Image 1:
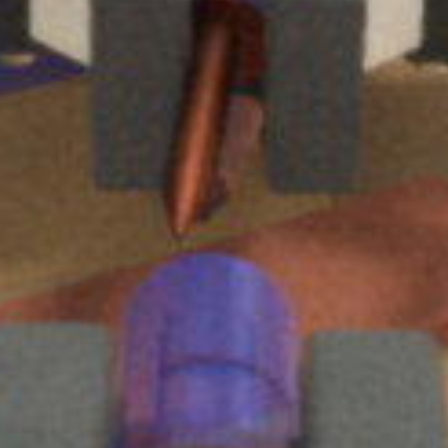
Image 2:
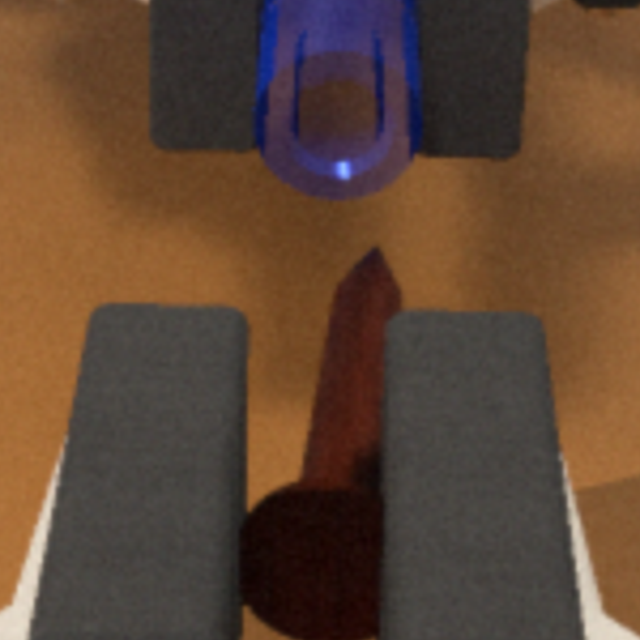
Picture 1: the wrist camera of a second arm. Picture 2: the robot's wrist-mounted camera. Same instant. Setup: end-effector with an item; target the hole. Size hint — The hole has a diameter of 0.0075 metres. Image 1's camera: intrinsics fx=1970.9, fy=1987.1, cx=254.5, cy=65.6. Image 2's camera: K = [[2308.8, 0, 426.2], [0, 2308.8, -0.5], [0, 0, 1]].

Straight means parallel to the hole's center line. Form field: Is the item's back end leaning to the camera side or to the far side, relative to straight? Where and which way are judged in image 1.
The back end leans 3° to the camera side.
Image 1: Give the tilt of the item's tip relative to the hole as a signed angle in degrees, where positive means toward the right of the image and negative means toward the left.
-5°
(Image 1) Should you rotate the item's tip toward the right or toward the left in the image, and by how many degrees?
Toward the right, 5°
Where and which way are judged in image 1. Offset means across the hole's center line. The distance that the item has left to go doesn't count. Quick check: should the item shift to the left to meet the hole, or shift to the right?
It should shift to the right.
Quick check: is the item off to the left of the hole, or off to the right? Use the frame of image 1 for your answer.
It's off to the left.
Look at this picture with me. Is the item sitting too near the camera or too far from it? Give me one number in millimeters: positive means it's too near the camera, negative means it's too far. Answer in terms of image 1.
-1.5 mm
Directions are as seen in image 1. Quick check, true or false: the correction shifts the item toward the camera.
True
